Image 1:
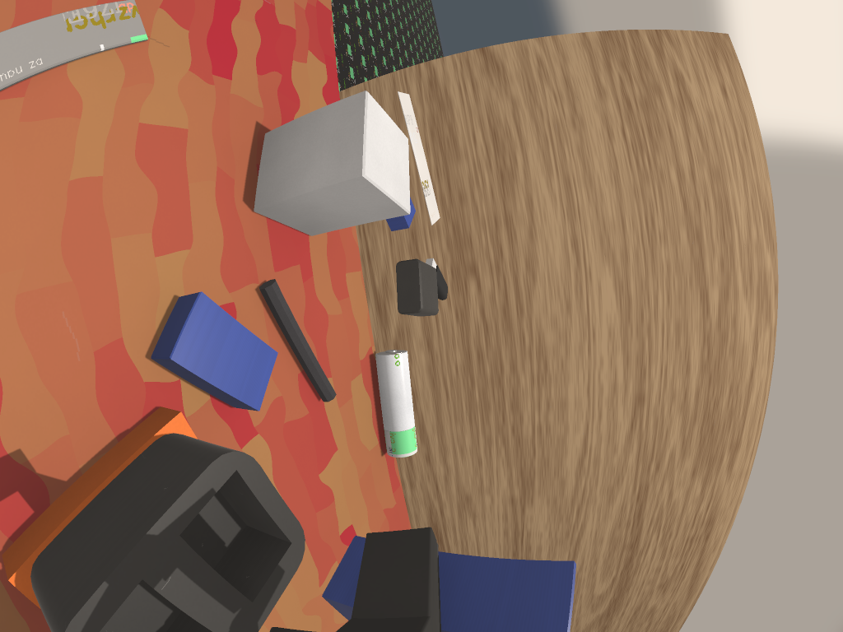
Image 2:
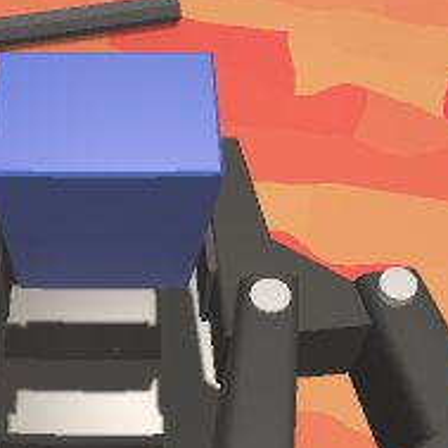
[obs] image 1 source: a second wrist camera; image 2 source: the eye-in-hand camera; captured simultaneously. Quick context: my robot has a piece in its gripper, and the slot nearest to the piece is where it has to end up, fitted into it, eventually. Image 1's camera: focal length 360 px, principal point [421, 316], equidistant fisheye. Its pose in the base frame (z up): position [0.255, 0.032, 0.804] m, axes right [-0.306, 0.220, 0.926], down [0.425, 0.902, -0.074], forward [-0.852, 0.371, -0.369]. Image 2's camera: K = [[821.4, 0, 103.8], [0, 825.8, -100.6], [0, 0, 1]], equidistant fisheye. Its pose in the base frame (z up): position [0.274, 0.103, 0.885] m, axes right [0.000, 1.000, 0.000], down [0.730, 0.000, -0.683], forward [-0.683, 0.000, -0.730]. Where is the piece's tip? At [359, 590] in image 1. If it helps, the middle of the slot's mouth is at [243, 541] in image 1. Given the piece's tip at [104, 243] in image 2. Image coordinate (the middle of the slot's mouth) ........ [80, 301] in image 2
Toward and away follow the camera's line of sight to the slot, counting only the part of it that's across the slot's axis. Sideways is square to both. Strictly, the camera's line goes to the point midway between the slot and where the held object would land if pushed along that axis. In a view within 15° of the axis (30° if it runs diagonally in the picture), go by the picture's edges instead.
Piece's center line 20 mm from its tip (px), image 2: [104, 192]
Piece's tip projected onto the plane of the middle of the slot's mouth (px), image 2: [104, 300]
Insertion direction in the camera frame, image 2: [0.00, 0.68, 0.73]
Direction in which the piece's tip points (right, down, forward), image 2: [0.00, 0.68, 0.73]
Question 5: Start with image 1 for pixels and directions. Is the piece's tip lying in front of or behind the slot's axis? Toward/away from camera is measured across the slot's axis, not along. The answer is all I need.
Behind
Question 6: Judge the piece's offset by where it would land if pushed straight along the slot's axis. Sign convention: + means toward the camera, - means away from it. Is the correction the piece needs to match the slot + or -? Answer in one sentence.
The correction is +.
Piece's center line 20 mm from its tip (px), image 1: [450, 611]
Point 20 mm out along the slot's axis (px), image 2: [77, 270]
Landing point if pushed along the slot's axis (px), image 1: [252, 549]
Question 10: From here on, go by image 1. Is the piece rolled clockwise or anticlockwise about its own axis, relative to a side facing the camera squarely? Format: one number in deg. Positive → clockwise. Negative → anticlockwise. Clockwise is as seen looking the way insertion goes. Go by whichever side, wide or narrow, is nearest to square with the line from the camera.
+17
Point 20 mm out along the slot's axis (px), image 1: [302, 566]
